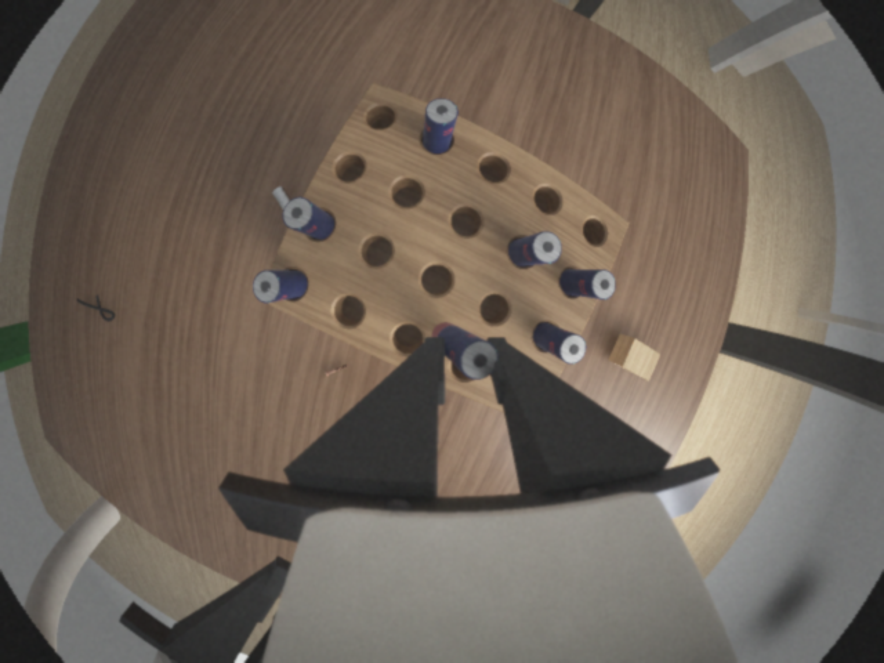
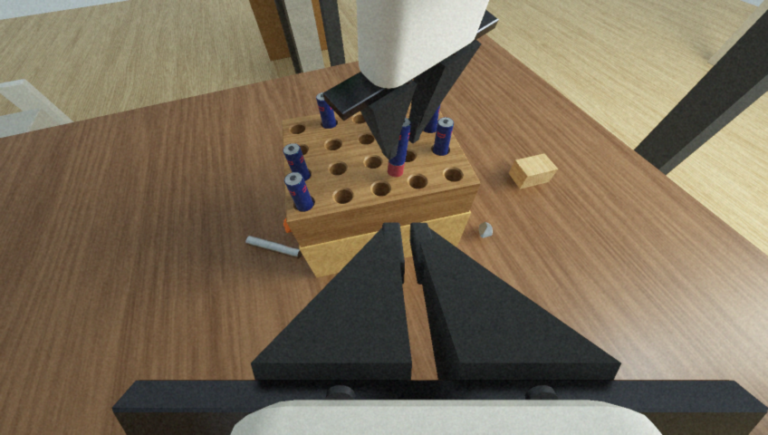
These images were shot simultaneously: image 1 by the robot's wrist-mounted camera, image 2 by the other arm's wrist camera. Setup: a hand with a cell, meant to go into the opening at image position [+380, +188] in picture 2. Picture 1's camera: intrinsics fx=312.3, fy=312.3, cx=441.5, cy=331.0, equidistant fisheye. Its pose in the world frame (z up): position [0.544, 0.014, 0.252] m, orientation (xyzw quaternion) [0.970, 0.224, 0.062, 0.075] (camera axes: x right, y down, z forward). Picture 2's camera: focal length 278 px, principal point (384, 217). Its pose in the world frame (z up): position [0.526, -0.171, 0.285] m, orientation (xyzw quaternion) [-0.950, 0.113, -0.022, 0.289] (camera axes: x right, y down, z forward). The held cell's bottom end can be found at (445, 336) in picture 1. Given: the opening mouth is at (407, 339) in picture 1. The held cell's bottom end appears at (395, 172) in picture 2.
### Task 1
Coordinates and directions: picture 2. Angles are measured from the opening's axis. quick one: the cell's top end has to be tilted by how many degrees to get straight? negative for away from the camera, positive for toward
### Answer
+6°
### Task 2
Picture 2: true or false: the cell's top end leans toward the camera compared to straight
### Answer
false
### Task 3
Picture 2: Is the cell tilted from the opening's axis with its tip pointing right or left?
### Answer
left
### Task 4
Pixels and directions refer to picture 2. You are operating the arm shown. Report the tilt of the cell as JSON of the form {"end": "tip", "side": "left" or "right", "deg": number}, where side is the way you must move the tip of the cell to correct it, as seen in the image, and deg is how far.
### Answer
{"end": "tip", "side": "right", "deg": 5}
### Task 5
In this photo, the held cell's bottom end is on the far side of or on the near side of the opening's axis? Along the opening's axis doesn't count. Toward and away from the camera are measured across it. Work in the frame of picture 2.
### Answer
far side
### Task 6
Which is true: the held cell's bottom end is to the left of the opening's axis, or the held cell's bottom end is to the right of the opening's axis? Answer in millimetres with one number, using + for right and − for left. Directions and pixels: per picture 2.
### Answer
13.0
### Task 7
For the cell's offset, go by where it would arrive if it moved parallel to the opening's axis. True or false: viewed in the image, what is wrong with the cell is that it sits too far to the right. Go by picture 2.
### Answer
True
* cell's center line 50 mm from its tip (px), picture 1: (479, 360)
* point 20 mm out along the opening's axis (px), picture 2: (380, 172)
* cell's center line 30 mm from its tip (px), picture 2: (399, 143)
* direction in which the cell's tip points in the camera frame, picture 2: [-0.07, 0.64, 0.77]
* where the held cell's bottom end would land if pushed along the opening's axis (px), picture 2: (395, 176)
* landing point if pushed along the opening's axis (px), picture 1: (444, 334)
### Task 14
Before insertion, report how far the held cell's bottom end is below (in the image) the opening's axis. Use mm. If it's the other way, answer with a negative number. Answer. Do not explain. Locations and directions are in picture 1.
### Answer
-2.4
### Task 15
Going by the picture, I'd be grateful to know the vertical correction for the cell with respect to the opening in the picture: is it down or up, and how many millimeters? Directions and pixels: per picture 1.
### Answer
Down, 2.4 mm
